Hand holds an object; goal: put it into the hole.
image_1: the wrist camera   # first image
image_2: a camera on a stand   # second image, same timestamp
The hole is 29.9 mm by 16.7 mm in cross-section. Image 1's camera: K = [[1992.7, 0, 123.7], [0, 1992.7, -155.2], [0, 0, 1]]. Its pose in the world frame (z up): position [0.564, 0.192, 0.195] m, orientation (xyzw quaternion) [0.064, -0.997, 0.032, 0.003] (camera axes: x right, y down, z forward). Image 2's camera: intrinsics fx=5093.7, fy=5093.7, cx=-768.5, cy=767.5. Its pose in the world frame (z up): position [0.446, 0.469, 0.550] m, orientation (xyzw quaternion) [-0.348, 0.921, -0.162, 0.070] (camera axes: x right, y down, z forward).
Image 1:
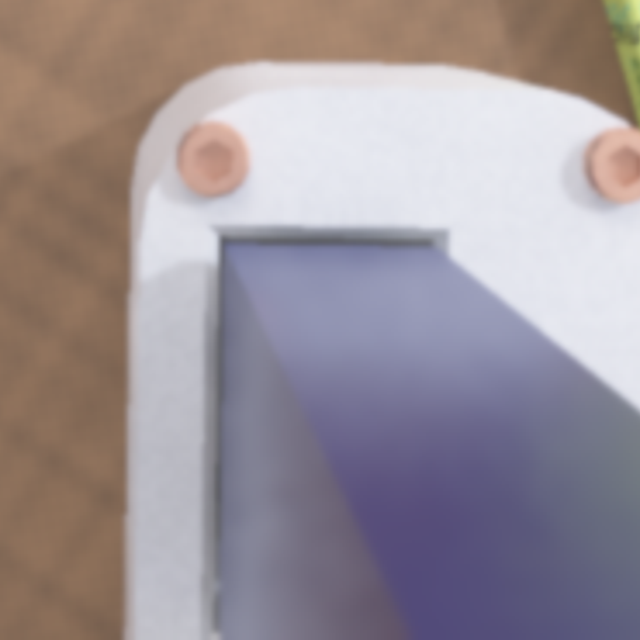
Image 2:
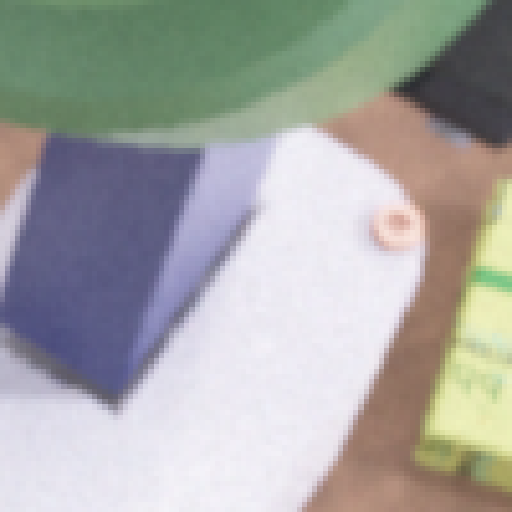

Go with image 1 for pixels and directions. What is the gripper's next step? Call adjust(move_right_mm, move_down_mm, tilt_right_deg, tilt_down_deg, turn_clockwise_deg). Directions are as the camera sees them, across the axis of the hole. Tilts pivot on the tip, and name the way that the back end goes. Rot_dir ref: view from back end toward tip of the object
adjust(0.0, 0.1, 0, 0, 0)
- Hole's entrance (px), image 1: (325, 437)
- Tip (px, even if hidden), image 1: (327, 440)
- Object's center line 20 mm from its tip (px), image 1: (363, 512)
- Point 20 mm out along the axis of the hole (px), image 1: (359, 508)
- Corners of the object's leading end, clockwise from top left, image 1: (238, 258), (419, 260), (417, 624), (234, 622)
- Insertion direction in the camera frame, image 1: [-0.01, 0.06, 1.00]
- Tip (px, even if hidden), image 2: (123, 262)
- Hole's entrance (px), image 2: (121, 267)
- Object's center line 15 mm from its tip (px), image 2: (144, 200)
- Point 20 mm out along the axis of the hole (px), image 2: (149, 184)
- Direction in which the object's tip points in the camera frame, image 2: [0.01, 0.34, 0.94]
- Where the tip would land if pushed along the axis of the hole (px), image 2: (121, 266)
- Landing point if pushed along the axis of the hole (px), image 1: (325, 436)
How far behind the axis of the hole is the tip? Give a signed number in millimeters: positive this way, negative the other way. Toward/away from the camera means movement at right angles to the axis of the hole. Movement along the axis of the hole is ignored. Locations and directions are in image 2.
+0.1
